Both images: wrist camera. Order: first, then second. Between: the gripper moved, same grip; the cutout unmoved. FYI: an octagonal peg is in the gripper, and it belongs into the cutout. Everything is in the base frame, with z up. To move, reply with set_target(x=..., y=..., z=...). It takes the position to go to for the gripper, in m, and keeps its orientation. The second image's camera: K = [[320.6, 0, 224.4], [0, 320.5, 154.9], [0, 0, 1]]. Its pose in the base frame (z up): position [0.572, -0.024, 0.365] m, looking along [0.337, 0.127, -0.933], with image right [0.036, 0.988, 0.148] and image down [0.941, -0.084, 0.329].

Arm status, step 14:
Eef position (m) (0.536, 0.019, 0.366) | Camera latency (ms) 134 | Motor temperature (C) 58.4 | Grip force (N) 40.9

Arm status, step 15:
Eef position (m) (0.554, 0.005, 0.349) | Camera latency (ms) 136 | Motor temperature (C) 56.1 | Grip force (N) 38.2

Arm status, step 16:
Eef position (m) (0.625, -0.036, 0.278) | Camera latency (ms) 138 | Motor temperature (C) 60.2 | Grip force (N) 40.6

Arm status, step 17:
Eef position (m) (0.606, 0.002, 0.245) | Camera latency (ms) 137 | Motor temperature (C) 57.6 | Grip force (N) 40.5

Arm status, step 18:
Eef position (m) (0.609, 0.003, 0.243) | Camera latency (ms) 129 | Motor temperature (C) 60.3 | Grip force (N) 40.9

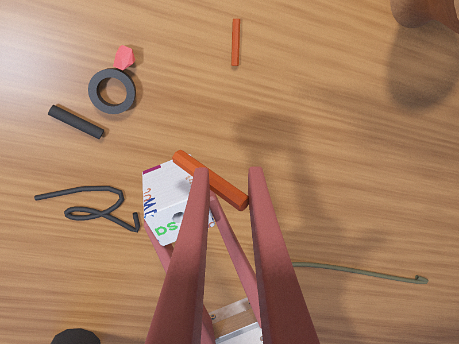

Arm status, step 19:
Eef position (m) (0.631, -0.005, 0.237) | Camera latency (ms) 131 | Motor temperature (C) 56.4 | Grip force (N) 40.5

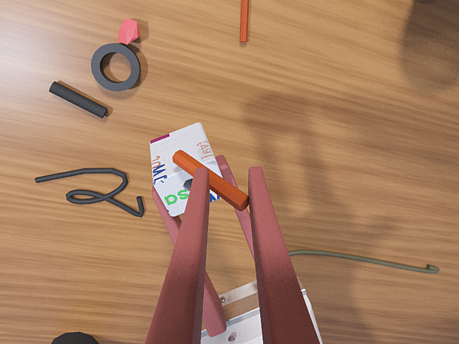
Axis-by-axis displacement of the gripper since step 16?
(0.006, 0.031, -0.041)
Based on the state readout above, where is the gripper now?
(0.631, -0.005, 0.237)
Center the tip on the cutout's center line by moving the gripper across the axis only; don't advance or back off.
set_target(x=0.651, y=0.001, z=0.232)
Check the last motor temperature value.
56.4 C
